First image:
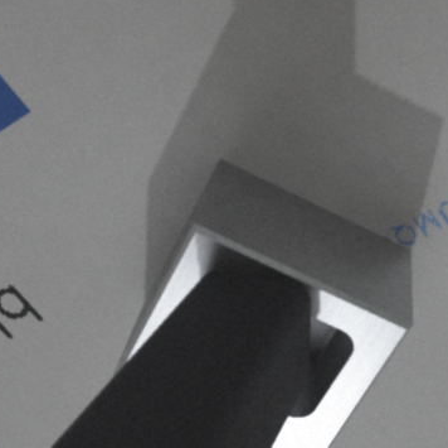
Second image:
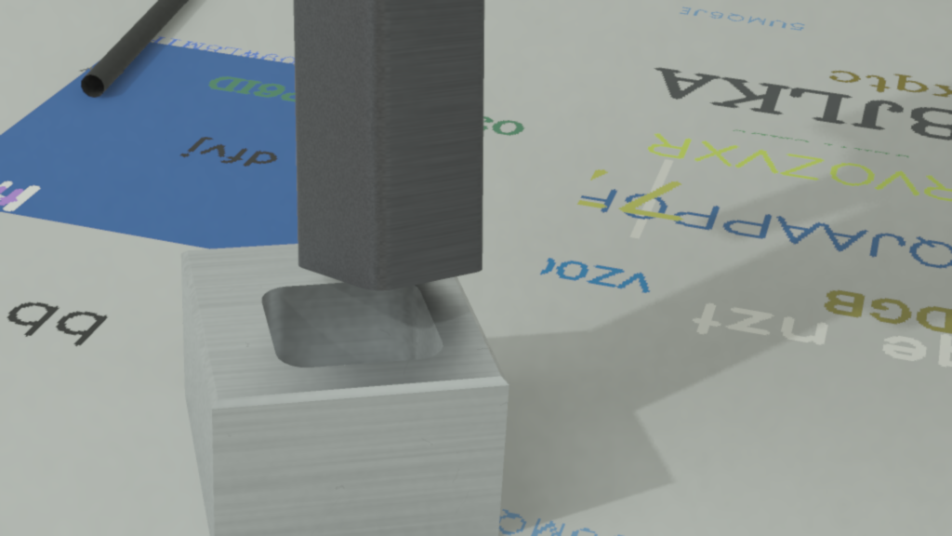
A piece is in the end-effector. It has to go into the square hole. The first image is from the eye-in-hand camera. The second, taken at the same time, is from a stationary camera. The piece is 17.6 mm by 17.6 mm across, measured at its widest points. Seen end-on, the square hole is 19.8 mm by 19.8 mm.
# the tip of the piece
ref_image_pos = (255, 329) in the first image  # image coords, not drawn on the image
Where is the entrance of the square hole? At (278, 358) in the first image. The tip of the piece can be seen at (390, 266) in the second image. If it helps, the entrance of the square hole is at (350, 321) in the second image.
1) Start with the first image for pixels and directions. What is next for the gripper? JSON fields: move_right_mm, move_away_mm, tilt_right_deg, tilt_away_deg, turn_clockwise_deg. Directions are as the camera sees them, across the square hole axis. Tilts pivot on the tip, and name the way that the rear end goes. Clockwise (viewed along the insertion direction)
{"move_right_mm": 4.5, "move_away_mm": 7.6, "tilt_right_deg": 13, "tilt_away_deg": 5, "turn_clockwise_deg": 26}
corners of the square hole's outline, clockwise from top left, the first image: (249, 287), (362, 339), (306, 424), (197, 377)
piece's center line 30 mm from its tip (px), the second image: (388, 22)
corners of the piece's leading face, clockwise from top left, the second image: (290, 264), (402, 243), (491, 269), (376, 292)
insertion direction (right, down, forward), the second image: [-0.05, 0.88, 0.47]
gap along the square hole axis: 4 mm
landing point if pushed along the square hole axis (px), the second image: (389, 292)
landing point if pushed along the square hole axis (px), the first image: (258, 314)
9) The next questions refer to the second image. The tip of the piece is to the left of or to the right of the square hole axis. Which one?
right
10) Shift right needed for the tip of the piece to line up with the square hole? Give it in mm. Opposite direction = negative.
-5
